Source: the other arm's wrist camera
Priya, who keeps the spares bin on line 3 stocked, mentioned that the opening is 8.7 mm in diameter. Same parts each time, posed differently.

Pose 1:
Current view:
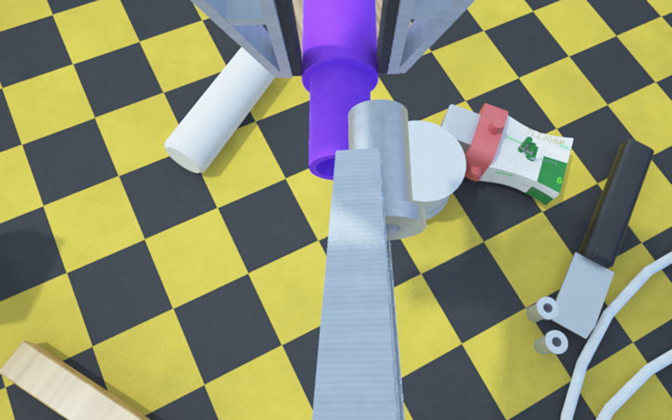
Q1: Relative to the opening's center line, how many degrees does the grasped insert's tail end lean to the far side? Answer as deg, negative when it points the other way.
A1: +1
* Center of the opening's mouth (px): (340, 168)

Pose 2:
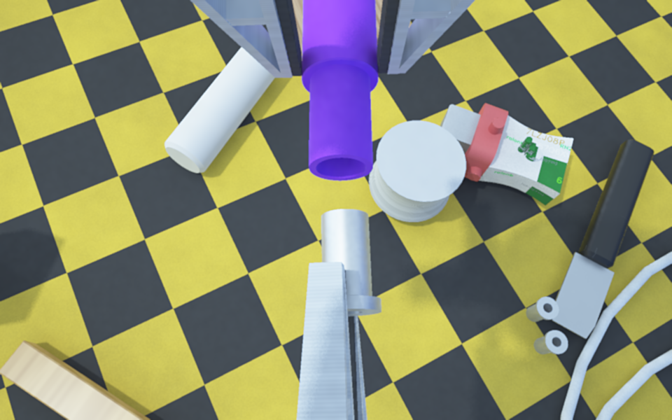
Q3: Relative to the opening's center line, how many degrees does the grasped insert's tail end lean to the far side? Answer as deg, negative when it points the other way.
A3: +2
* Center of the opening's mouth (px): (340, 168)
